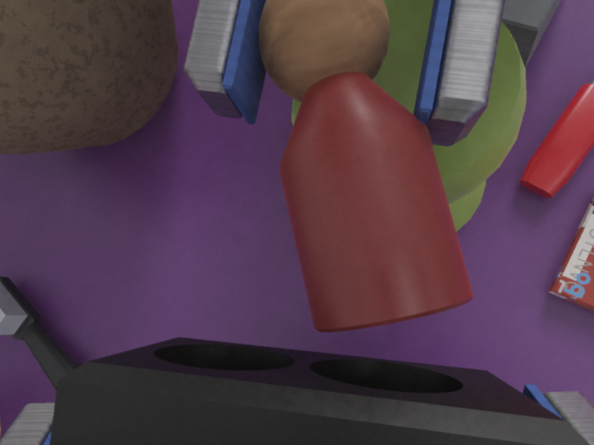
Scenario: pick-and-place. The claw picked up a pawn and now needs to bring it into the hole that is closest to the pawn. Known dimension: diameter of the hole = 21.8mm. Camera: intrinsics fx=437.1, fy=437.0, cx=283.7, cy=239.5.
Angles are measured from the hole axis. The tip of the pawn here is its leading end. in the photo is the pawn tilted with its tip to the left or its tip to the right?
right

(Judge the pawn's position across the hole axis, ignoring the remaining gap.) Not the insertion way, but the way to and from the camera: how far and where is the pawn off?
6.6 mm too close to the camera

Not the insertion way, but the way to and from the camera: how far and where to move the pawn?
6.6 mm farther from the camera

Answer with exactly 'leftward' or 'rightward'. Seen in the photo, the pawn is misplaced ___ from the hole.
rightward

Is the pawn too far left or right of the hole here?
right
